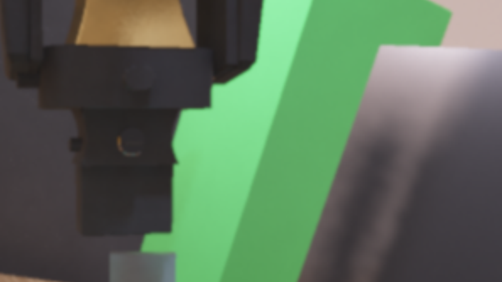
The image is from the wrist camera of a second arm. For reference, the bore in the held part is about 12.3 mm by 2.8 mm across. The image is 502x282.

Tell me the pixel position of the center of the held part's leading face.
(123, 232)

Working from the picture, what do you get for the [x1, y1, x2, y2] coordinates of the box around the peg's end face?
[110, 251, 176, 254]

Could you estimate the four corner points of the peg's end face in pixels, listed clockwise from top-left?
(110, 251), (174, 251), (176, 254), (110, 253)

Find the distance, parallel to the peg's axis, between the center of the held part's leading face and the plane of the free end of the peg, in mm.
4.3 mm

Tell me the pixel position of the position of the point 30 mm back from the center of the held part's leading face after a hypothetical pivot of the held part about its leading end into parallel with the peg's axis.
(126, 56)

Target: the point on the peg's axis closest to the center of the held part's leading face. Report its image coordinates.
(143, 229)

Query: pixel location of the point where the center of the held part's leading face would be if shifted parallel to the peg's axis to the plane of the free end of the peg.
(123, 256)

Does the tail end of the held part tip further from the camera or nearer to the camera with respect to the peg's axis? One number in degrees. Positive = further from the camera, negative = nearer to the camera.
0

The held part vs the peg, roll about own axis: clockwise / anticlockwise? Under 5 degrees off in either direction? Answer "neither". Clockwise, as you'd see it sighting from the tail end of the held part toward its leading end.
anticlockwise

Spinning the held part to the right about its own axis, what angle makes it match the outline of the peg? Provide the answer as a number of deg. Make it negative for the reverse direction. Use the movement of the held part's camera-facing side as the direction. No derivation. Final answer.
-12

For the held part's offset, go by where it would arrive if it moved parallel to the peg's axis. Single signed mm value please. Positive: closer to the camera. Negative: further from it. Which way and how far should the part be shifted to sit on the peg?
-3.7

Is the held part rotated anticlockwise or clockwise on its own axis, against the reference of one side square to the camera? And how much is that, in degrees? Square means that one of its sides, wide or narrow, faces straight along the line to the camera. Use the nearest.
anticlockwise, 14 degrees

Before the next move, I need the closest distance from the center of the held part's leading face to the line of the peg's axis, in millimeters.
5.1 mm
